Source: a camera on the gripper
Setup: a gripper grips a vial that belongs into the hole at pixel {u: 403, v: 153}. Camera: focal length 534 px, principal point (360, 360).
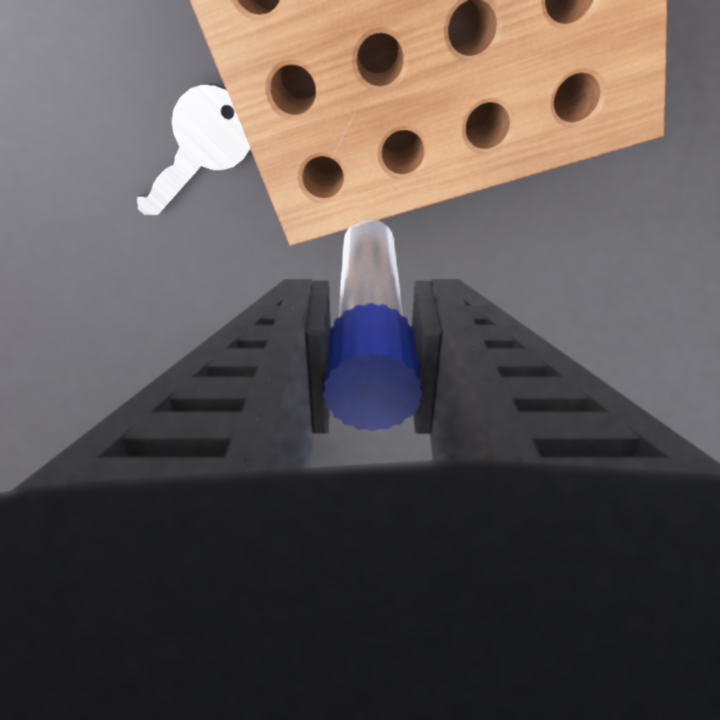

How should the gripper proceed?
Move the vial 10.1 mm to the right and 7.1 mm nearer to the camera. Then guide it straight in.
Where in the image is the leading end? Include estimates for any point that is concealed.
(368, 241)
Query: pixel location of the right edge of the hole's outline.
(424, 150)
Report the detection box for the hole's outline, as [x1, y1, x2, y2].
[381, 130, 424, 175]
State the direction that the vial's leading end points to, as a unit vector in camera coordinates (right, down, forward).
[0.00, -0.57, 0.82]
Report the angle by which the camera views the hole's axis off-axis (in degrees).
15 deg
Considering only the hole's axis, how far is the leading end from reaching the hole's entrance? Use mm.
33.8 mm
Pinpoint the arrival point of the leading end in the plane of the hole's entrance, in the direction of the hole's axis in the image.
(367, 188)
